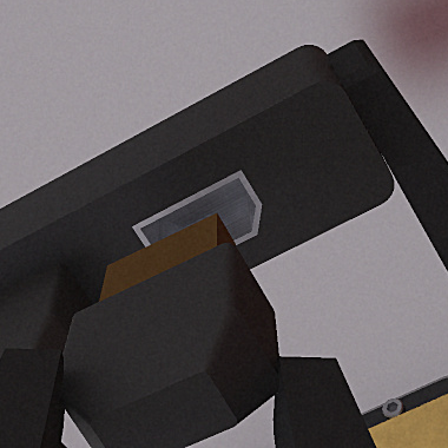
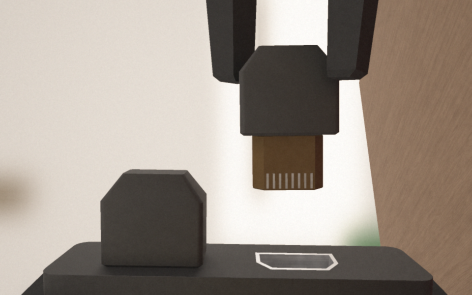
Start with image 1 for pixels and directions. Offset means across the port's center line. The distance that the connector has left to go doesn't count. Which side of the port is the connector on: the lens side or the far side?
the lens side

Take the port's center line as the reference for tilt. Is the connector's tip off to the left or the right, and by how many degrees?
The right, 2.2°

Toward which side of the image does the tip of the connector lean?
Right

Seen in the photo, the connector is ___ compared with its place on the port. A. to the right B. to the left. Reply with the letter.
B
